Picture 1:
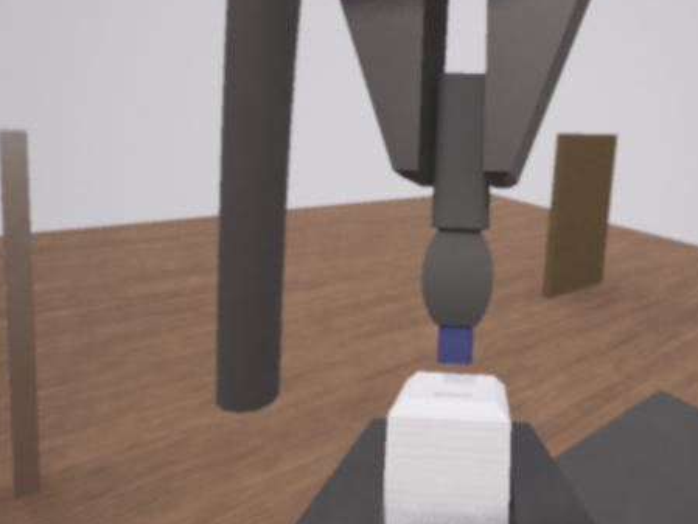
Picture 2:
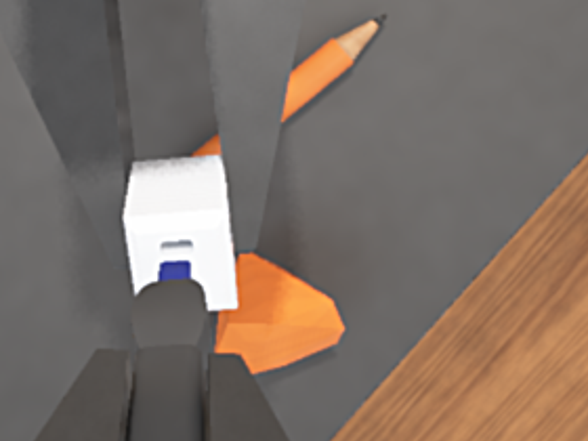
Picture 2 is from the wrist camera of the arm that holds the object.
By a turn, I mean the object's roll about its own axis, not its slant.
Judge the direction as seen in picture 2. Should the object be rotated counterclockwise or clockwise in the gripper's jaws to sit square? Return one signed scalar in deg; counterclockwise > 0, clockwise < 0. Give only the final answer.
-8
